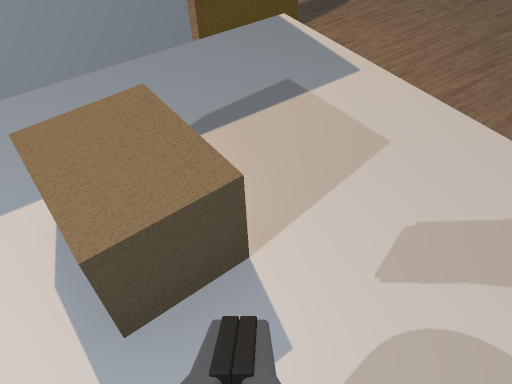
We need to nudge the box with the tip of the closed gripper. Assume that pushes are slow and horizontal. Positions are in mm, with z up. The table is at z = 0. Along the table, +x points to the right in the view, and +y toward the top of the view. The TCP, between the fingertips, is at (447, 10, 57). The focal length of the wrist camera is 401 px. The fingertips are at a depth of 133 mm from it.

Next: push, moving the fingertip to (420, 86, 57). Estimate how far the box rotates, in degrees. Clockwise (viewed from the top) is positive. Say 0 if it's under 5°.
-12

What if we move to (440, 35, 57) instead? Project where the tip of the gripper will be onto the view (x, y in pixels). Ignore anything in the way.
(221, 279)

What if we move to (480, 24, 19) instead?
(323, 349)
